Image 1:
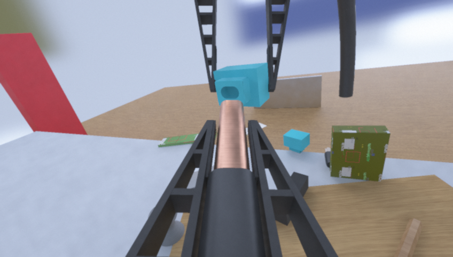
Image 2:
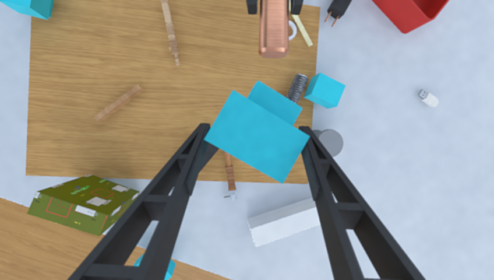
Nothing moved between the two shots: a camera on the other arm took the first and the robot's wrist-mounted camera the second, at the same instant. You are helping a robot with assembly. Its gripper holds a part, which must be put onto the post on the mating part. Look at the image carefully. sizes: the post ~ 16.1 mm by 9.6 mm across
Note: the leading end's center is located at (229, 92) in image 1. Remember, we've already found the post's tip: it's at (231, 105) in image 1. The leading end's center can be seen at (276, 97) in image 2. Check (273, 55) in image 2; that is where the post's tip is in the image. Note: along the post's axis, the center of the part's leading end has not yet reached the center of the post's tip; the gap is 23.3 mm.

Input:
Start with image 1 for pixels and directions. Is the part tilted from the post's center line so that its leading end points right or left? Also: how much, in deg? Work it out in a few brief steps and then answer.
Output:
Leading end at (229, 92)
30 mm back along its center line: (245, 83)
If it were straight, that would be at (230, 79)
The difference has a component of 15.2 px right
At about 1.07 px/mm, that's 15.2 / 1.07 = 14.2 mm
Its back end leans asin(14.2 / 30) = 28° that way, so its leading end points left
So: Left, 28 deg

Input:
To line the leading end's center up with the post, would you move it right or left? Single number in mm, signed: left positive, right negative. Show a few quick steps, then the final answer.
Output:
Leading end at (229, 92), post at (231, 105)
Gap along the axis ≈ 23.3 mm
Pushed straight on, it lands at (229, 106)
Its miss has a component of 2.6 px left
Scale that way ≈ 1.42 px/mm
Offset = 2.6 / 1.42 = 1.8 mm
So: -1.8

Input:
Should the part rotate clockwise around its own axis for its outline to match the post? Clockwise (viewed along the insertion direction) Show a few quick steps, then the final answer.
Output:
Across its leading end, its midline runs from (227, 80) to (231, 104)
Matched to the post, that would run from (229, 80) to (229, 103)
So it's rolled about 11° clockwise
So: No

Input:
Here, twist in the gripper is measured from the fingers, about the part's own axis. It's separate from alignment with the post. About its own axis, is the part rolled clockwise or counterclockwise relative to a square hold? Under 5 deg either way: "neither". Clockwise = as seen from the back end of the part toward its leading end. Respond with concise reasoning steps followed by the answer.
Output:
Across its leading end, its midline runs from (227, 80) to (231, 104)
Square in the fingers, that would run from (229, 80) to (229, 103)
So it's rolled about 9° clockwise
So: Clockwise

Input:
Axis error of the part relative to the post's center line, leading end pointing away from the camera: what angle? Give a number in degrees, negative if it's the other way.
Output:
-5

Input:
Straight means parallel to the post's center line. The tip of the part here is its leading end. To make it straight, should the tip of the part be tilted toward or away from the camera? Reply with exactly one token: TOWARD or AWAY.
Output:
AWAY
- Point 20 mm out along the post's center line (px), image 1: (231, 93)
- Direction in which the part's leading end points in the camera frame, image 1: [-0.49, 0.43, -0.75]
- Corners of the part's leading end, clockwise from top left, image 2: (257, 79), (303, 108), (290, 112), (252, 88)
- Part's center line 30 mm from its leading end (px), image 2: (247, 147)
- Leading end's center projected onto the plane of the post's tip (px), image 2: (276, 55)

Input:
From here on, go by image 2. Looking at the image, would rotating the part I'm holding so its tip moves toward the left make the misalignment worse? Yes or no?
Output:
No
